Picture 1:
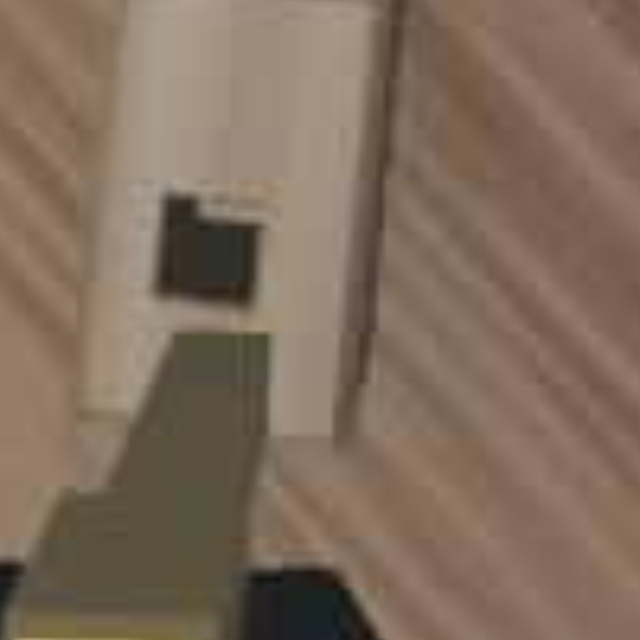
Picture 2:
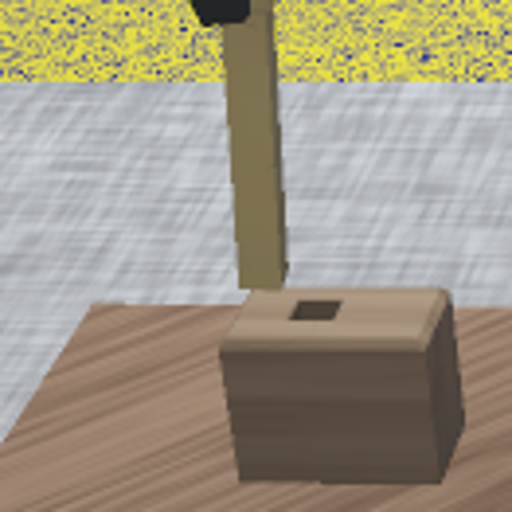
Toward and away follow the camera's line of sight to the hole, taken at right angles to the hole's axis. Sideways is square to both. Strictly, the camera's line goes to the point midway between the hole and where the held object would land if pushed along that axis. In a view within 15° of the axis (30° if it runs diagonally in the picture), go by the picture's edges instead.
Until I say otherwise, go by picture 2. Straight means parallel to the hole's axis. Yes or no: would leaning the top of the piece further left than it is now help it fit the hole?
yes
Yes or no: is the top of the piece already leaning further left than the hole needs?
no
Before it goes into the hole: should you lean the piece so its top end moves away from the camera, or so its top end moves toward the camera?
away
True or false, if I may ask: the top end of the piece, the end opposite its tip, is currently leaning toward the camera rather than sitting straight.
True
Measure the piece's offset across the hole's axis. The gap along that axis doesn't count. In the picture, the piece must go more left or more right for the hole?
More right
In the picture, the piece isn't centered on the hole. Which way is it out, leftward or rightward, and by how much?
Leftward, 8.7 mm
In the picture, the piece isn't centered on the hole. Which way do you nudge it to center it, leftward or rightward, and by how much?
Rightward, 8.7 mm
